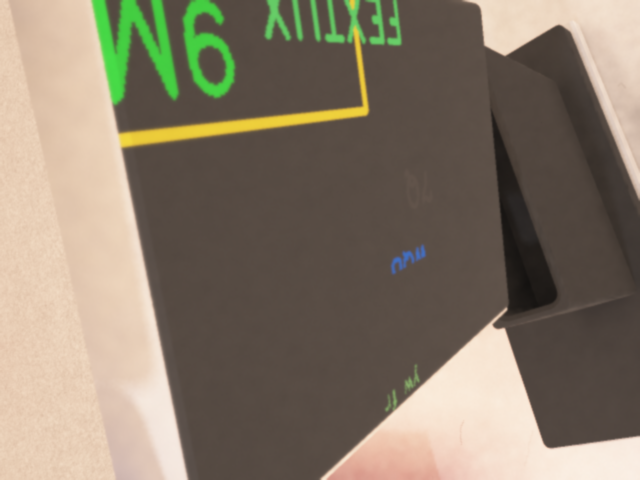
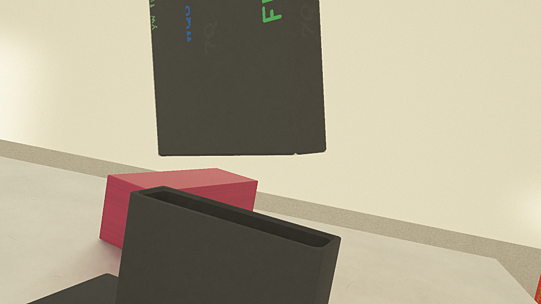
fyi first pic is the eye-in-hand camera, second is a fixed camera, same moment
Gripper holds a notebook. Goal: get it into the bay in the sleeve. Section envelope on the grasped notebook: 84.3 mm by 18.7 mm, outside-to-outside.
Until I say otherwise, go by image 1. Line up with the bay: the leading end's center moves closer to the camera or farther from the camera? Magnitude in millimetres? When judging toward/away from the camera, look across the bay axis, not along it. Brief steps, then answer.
Image 1: leading end at (464, 165), bay at (483, 182)
Image 2: leading end at (233, 154), bay at (232, 213)
Let g be the gap along the axis, d the offset away from image 1's camera, and s the offset downward in image 1
s ≈ -4.1 mm
In image 1 it looks 6.0 mm out along the axis: 0.46 g + 0.89 d + 0.02 s = 6.0
In image 2 it looks 23.8 mm out along the axis: 0.97 g + 0.13 d + 0.22 s = 23.8
Solving: g = 26.4 mm, d = -6.8 mm
Answer: Farther, 6.8 mm
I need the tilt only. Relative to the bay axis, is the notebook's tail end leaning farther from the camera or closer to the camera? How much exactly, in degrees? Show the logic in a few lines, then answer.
Leading end at (464, 165)
50 mm back along its center line: (373, 195)
If it were straight, that would be at (353, 144)
The difference has a component of 24.5 px closer to the camera
At about 3.61 px/mm, that's 24.5 / 3.61 = 6.8 mm
Its tail end leans asin(6.8 / 50) = 8° that way, so its leading end points farther from the camera
Answer: Closer, 8 deg
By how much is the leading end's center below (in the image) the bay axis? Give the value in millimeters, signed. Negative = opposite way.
-4.1
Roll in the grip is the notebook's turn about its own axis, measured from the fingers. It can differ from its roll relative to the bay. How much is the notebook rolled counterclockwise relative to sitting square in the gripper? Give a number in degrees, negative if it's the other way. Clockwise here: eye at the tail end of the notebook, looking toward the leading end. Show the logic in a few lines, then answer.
Across its leading end, its midline runs from (448, 10) to (478, 306)
Square in the fingers, that would run from (450, 10) to (477, 306)
So it's rolled about 1° counterclockwise
Answer: 1
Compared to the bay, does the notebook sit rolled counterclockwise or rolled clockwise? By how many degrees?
Clockwise, 20 deg
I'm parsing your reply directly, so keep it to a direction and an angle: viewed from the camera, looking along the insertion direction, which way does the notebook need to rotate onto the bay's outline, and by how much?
counterclockwise 20°
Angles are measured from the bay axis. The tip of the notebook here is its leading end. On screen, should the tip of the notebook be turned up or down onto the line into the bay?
down
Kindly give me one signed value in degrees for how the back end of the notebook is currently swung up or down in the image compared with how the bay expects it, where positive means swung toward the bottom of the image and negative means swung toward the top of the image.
+12°
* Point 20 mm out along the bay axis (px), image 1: (452, 177)
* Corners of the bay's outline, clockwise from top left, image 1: (419, 80), (468, 49), (559, 301), (498, 319)
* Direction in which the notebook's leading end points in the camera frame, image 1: [0.58, -0.23, 0.78]
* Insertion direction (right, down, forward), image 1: [0.66, 0.00, 0.75]
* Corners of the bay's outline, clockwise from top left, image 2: (138, 192), (165, 187), (333, 236), (318, 247)
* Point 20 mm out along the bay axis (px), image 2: (240, 168)
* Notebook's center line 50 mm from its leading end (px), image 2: (226, 31)
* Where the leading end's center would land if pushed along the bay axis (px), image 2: (223, 216)
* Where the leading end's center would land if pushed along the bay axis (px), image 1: (505, 172)
